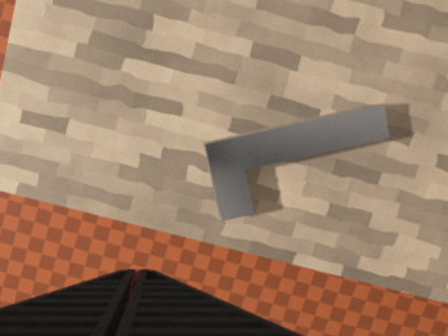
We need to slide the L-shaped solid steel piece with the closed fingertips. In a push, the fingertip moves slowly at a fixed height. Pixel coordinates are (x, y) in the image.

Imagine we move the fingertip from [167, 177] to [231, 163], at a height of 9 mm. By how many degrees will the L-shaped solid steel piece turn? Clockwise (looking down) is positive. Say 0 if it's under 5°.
0
